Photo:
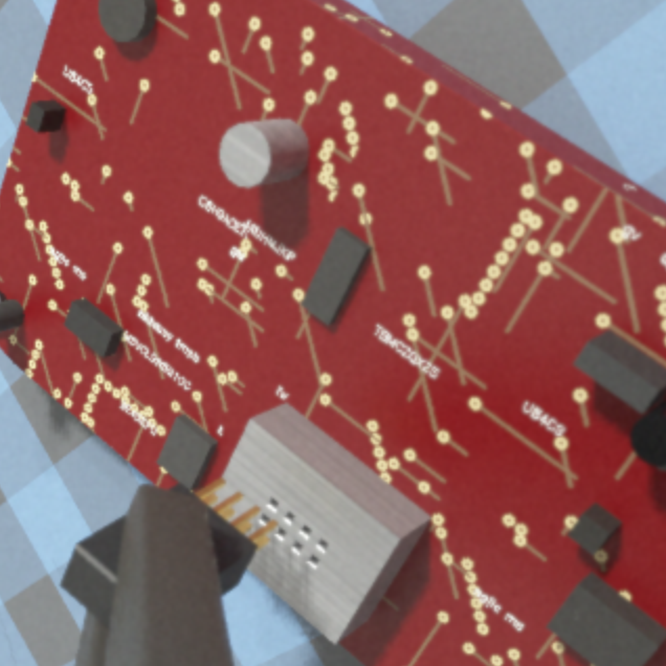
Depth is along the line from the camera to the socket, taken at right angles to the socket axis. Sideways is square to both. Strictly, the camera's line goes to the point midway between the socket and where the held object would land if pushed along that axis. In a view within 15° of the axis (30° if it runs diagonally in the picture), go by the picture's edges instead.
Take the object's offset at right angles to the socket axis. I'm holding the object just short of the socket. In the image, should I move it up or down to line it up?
down
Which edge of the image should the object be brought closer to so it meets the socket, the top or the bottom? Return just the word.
bottom
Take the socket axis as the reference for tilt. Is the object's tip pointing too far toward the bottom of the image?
No
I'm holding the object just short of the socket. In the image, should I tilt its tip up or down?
Down
